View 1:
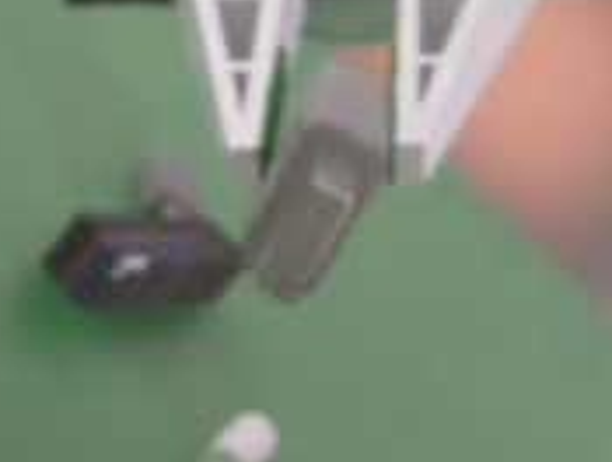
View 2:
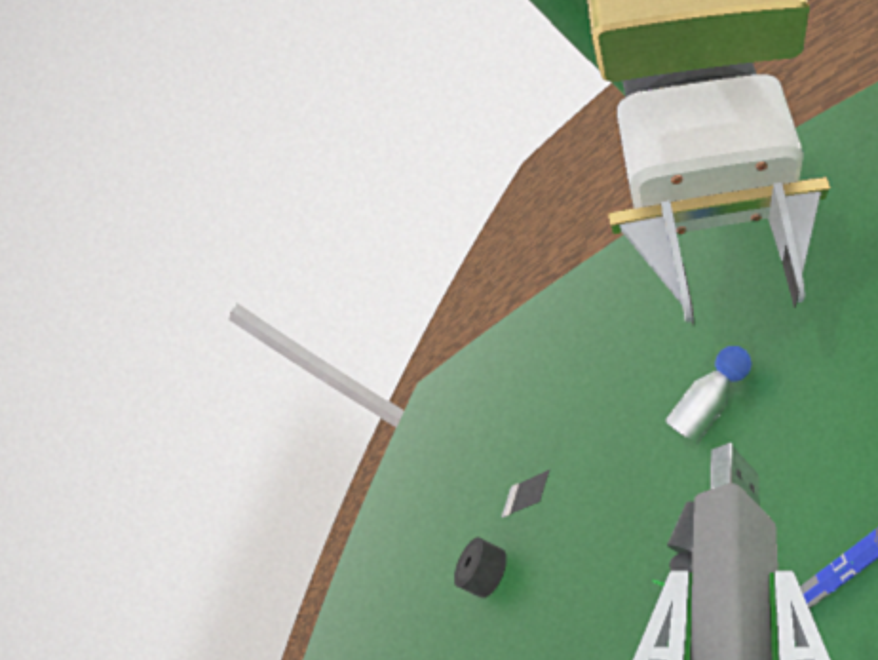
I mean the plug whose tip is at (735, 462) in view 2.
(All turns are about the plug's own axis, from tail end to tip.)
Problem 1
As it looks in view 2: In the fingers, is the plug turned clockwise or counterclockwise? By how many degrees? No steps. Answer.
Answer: 30° counterclockwise
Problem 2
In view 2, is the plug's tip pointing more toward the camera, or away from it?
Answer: away
